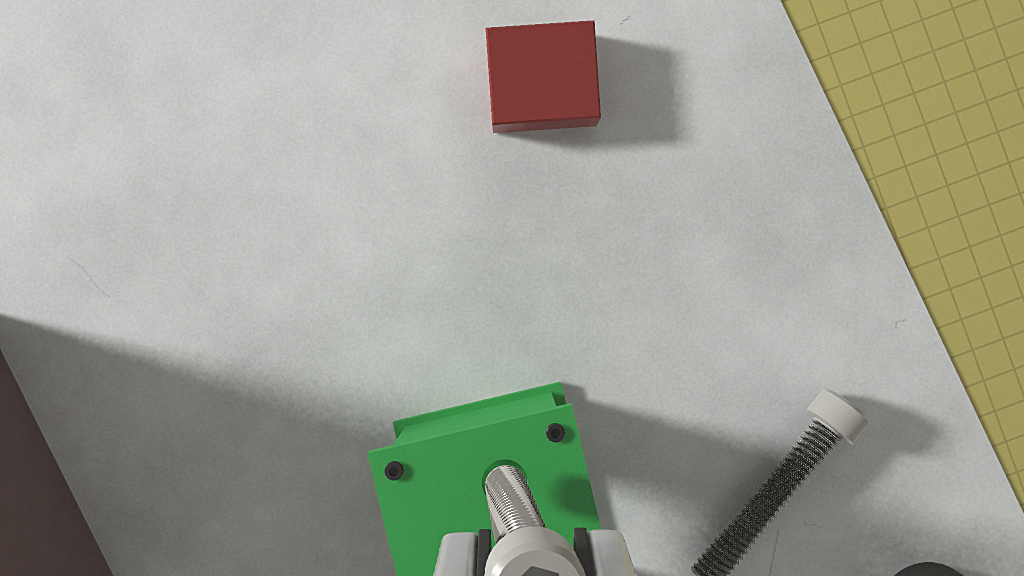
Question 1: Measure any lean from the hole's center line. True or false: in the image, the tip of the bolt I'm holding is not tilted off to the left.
False
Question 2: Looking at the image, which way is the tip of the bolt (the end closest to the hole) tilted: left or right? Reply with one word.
left
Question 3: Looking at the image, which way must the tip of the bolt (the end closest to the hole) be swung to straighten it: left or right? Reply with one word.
right
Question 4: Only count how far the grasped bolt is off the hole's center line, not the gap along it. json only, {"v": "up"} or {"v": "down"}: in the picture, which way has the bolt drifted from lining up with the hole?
{"v": "up"}
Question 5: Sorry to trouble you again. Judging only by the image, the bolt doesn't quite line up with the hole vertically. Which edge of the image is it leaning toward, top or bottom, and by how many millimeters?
Top, 1 mm
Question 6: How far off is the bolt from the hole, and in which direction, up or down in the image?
1 mm up
